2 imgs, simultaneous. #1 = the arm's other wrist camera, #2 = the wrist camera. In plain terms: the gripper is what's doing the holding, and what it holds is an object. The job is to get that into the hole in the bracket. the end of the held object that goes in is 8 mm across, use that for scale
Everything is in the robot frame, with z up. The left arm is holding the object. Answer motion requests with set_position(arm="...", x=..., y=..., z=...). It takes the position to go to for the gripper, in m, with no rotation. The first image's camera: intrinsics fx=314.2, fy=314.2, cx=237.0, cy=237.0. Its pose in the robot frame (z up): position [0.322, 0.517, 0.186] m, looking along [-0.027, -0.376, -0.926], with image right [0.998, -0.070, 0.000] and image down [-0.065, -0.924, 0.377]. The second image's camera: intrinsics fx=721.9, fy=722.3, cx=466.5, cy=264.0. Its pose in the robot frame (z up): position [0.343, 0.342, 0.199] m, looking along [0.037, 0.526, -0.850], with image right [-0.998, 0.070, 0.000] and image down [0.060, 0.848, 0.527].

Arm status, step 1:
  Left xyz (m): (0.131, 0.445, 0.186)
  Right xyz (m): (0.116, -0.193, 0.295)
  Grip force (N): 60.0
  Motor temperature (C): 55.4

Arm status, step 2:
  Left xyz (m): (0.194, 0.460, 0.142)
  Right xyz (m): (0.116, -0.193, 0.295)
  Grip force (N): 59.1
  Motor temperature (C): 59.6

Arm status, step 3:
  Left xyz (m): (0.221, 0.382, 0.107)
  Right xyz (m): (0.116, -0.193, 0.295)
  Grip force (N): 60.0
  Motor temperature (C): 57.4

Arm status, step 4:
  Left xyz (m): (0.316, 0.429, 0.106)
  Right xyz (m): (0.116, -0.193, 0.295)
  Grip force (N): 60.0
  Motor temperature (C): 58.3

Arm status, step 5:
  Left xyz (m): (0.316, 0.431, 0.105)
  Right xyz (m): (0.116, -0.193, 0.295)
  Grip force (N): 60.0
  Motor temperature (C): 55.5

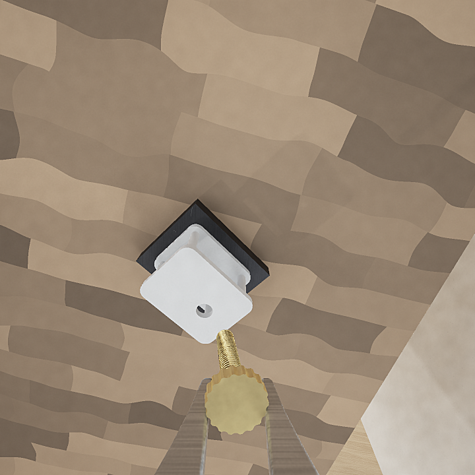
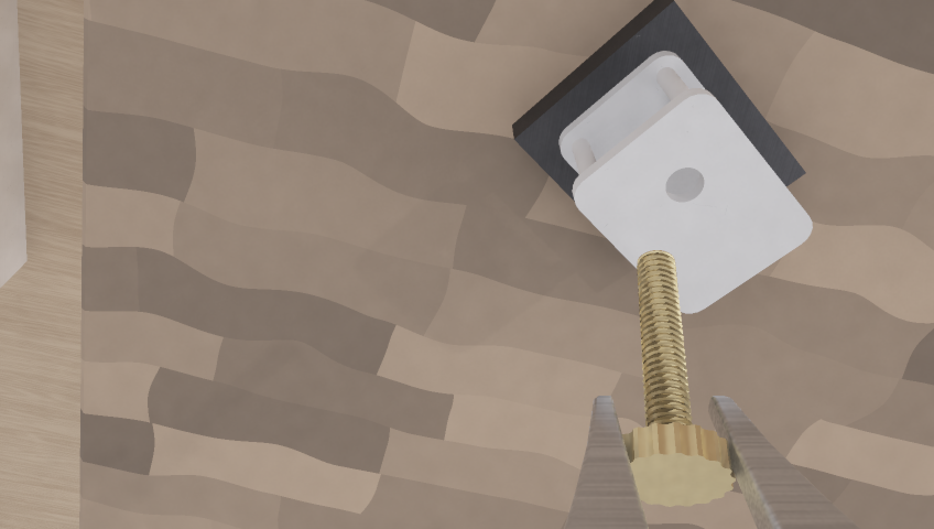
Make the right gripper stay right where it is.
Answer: set_position(arm="right", x=0.116, y=-0.193, z=0.295)
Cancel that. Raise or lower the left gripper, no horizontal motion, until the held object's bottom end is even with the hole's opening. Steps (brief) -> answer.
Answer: Now at (0.316, 0.431, 0.105)
Move by (0.000, 0.000, -0.027)
x: 0.316 + 0.000 = 0.316
y: 0.431 + 0.000 = 0.431
z: 0.105 - 0.027 = 0.078
Answer: set_position(arm="left", x=0.316, y=0.431, z=0.078)
